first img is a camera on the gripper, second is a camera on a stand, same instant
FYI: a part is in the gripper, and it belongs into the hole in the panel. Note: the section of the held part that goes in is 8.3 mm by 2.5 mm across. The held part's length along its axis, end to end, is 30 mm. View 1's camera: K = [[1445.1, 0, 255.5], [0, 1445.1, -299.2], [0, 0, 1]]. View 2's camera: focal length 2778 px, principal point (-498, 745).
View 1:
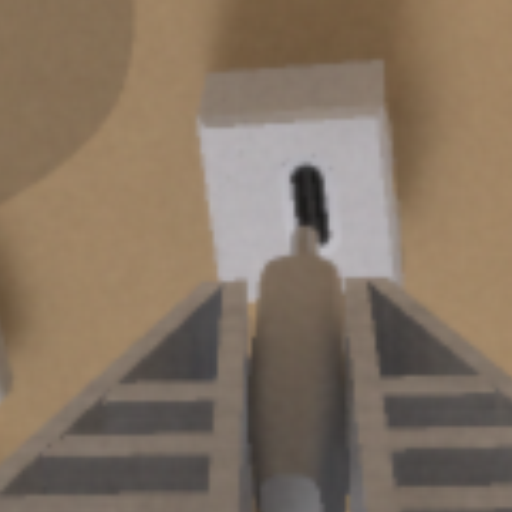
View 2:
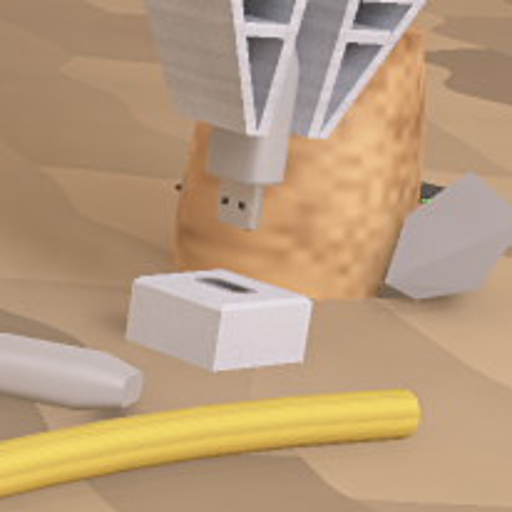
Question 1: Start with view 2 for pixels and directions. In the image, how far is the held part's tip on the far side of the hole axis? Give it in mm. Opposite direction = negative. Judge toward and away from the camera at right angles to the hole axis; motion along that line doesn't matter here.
-0.1
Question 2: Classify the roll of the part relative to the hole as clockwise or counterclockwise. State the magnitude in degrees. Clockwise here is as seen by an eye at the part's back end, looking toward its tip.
0°
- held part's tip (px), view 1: (307, 266)
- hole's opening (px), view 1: (310, 206)
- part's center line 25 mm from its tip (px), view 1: (296, 472)
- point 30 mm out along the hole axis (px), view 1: (296, 430)
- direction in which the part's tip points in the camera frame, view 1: [0.07, -0.21, 0.98]
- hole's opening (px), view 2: (225, 285)
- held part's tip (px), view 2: (236, 225)
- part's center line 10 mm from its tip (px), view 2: (246, 157)
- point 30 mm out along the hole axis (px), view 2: (256, 84)
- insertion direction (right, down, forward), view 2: [-0.05, 0.92, 0.39]
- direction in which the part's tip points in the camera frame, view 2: [-0.05, 0.92, 0.38]
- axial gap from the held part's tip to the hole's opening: 9.2 mm
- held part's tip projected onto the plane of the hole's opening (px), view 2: (227, 285)
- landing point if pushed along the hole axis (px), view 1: (311, 208)
